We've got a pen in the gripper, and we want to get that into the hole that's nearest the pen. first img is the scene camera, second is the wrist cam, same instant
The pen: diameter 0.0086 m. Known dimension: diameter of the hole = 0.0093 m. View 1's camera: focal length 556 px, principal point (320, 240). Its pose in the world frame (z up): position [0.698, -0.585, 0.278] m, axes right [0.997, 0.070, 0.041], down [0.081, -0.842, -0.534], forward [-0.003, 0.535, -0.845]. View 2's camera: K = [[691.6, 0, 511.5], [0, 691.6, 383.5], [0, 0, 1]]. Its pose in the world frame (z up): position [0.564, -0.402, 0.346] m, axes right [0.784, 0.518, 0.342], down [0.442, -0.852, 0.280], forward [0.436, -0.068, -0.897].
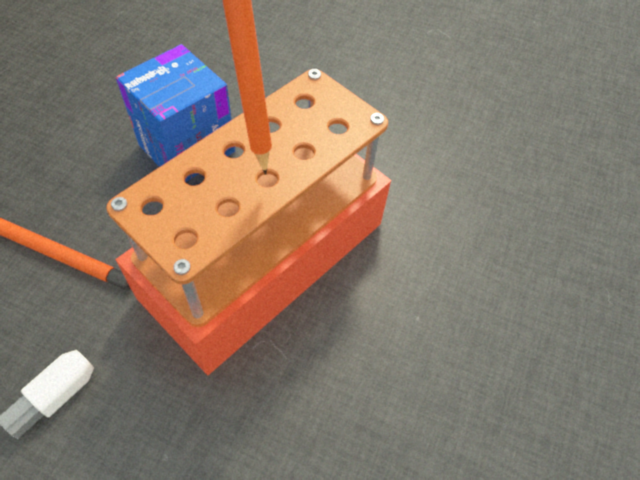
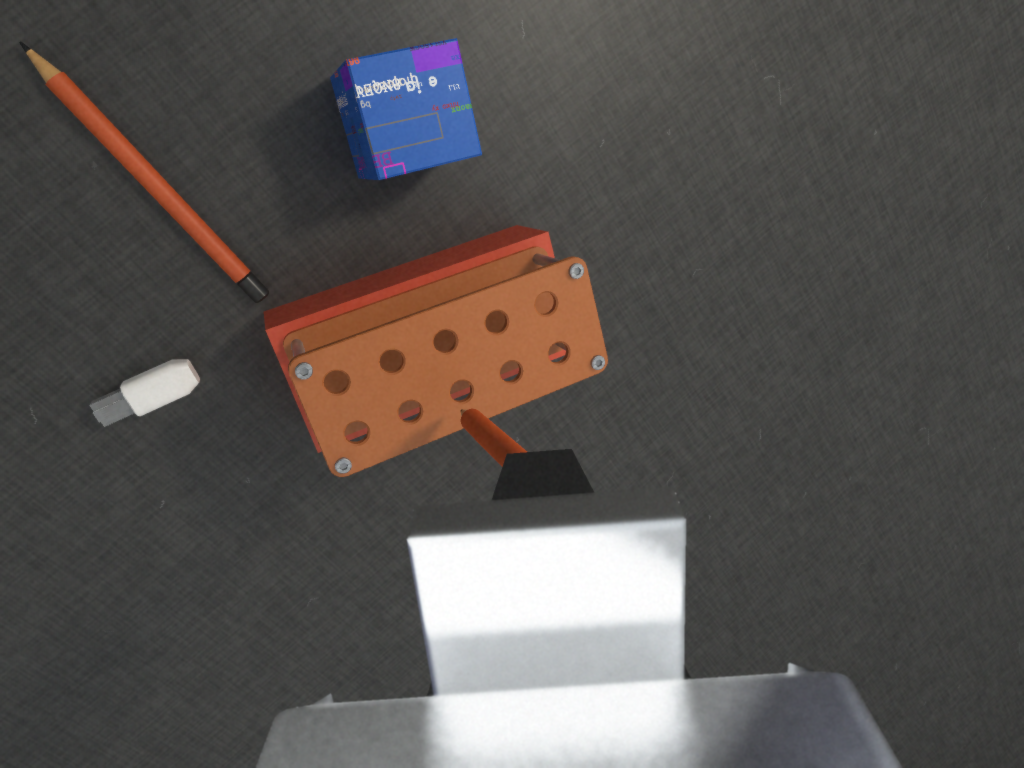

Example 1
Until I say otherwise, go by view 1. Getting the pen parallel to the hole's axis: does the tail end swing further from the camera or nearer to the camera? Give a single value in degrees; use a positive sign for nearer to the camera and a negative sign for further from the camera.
4
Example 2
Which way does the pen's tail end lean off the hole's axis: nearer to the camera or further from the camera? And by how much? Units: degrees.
further, 4 degrees
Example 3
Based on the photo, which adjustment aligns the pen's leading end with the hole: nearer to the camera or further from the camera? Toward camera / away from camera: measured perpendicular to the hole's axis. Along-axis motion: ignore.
further
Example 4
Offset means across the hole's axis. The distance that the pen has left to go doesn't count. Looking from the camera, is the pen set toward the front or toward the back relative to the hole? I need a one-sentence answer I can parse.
It is set toward the front.
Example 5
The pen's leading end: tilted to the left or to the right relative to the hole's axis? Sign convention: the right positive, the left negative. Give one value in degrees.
4
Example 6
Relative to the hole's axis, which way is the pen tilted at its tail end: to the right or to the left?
left
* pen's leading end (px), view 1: (265, 174)
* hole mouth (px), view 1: (267, 177)
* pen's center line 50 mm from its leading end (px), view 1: (249, 74)
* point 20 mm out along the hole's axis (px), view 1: (265, 146)
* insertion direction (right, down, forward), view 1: [-0.04, 0.53, 0.84]
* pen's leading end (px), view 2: (461, 410)
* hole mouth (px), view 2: (461, 392)
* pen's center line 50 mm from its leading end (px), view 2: (498, 444)
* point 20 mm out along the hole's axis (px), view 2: (476, 407)
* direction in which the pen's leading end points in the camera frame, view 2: [-0.31, -0.19, 0.93]
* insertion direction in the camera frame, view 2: [-0.34, -0.28, 0.90]
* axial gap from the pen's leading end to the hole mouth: 9.1 mm
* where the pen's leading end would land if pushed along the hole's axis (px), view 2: (455, 403)
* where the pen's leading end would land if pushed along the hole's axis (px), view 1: (266, 187)
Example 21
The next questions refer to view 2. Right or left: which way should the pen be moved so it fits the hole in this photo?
right
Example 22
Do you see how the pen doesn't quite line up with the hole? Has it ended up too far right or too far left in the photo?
It's ended up too far left.
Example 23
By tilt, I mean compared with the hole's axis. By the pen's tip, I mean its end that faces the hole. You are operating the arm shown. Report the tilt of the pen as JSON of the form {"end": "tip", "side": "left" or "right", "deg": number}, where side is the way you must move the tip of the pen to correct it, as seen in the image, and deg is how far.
{"end": "tip", "side": "left", "deg": 2}
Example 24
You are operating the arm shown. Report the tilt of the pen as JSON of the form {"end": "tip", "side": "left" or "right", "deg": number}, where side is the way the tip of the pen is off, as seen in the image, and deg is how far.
{"end": "tip", "side": "right", "deg": 2}
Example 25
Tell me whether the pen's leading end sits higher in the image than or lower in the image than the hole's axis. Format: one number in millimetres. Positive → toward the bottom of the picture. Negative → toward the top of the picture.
4.6
